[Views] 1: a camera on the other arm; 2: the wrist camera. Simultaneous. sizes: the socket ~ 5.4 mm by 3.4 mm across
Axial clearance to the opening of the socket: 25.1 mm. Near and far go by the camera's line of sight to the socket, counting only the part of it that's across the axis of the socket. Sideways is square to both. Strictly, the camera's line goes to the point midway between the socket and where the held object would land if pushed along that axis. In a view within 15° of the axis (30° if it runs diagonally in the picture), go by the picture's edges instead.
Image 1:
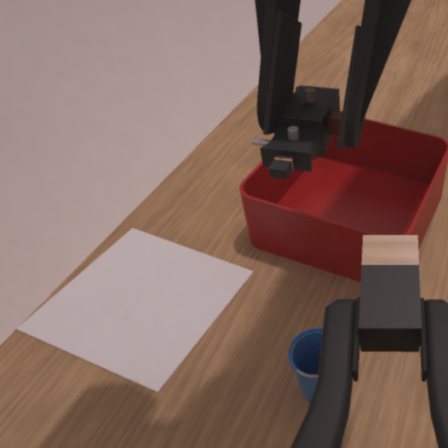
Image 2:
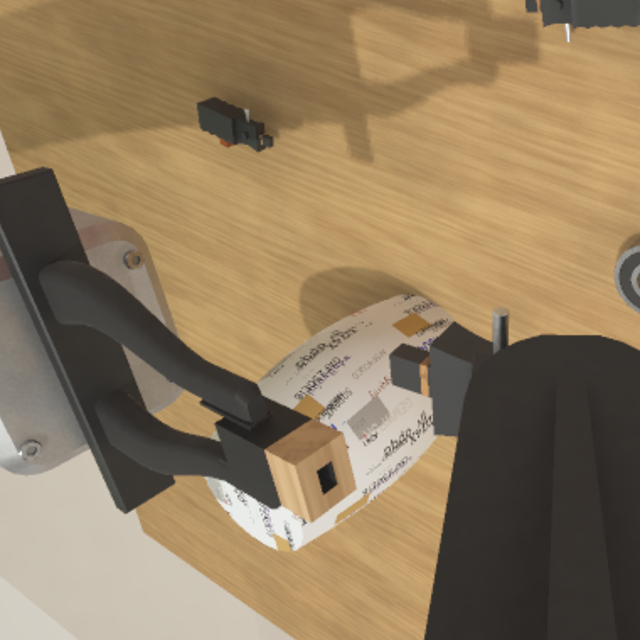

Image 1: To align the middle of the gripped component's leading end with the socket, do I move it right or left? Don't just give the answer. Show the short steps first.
Tip at (277, 174), socket at (390, 248)
Gap along the axis ≈ 25.1 mm
Pushed straight in, it lands at (261, 246)
Its miss has a component of 128.5 px left
Scale that way ≈ 4.17 px/mm
Offset = 128.5 / 4.17 = 30.8 mm
Answer: right

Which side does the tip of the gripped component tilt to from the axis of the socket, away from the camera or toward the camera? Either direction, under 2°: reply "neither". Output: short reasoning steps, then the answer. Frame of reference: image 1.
Tip at (277, 174)
30 mm back along its center line: (307, 124)
If it were straight, that would be at (292, 107)
The difference has a component of 12.4 px away from the camera
At about 2.5 px/mm, that's 12.4 / 2.5 = 5.0 mm
Its tail end leans asin(5.0 / 30) = 10° that way, so its tip points toward the camera
Answer: toward

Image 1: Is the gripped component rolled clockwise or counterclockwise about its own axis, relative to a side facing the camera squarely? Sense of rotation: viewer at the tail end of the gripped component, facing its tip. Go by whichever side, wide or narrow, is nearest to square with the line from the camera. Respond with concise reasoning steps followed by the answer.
Across its tip, its midline runs from (268, 173) to (286, 175)
Square to the camera, that would run from (269, 169) to (285, 178)
So it's rolled about 31° clockwise
Answer: clockwise

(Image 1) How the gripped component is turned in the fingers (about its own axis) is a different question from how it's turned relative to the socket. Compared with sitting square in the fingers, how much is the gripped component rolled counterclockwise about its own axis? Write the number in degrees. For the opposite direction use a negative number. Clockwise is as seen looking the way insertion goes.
-6
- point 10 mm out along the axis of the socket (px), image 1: (390, 217)
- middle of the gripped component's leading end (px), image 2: (396, 363)
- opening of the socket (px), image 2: (327, 478)
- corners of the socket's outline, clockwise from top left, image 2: (316, 471), (331, 460), (337, 484), (323, 495)
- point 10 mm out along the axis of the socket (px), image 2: (366, 498)
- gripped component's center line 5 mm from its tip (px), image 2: (427, 373)
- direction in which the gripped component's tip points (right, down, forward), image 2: [-0.89, -0.27, 0.38]
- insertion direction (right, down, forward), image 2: [-0.78, -0.24, 0.58]
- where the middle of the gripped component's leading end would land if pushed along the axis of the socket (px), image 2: (282, 322)
